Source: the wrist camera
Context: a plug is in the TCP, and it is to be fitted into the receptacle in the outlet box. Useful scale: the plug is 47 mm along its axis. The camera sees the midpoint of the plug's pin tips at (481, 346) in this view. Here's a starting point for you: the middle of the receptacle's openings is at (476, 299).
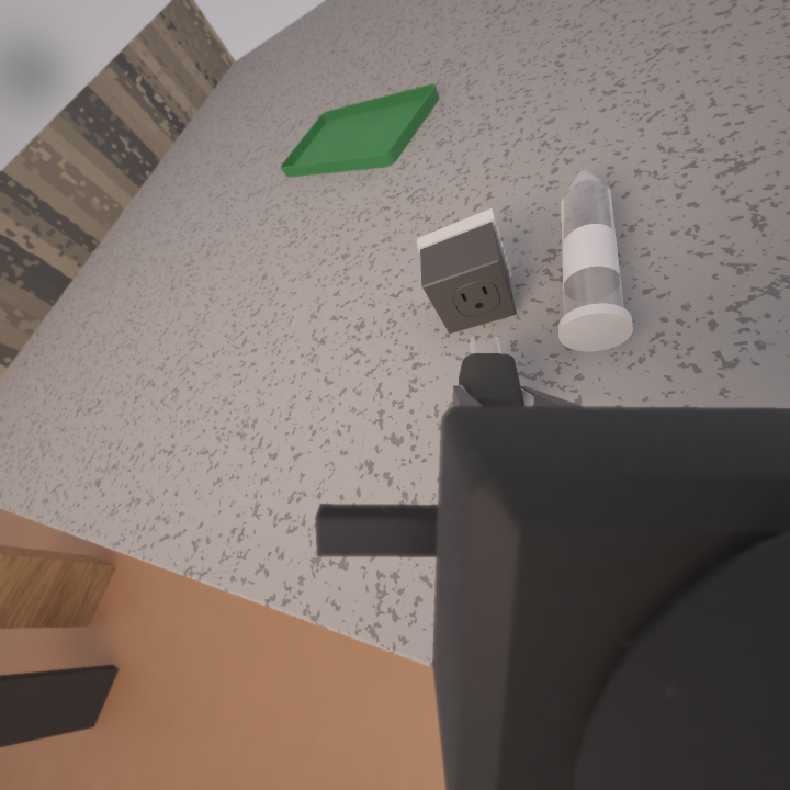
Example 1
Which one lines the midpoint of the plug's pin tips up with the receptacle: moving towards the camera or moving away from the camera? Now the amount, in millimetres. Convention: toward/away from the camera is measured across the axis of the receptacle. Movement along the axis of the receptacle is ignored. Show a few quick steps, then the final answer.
Tip at (481, 346), receptacle at (476, 299)
Gap along the axis ≈ 38.4 mm
Pushed straight in, it lands at (475, 295)
Its miss has a component of 4.0 px towards the camera
Scale that way ≈ 1.15 px/mm
Offset = 4.0 / 1.15 = 3.5 mm
Answer: Away, 3.5 mm
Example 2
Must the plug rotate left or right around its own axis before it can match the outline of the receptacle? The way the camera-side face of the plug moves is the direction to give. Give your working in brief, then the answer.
Across its tip, its midline runs from (468, 346) to (494, 347)
Matched to the receptacle, that would run from (469, 350) to (494, 343)
So it's rolled about 27° right
Answer: Left
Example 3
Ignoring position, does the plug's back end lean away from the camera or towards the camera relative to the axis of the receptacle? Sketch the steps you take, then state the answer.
Tip at (481, 346)
30 mm back along its center line: (488, 389)
If it were straight, that would be at (488, 393)
The difference has a component of 3.7 px towards the camera
At about 0.97 px/mm, that's 3.7 / 0.97 = 3.8 mm
Its back end leans asin(3.8 / 30) = 7° that way, so its tip points away from the camera
Answer: Towards
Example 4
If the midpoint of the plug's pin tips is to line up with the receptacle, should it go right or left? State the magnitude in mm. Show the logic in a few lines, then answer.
Tip at (481, 346), receptacle at (476, 299)
Gap along the axis ≈ 38.4 mm
Pushed straight in, it lands at (475, 295)
Its miss has a component of 1.2 px left
Scale that way ≈ 1.7 px/mm
Offset = 1.2 / 1.7 = 0.7 mm
Answer: Right, 0.7 mm
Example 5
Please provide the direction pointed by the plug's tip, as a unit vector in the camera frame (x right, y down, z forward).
[0.03, -0.78, 0.62]
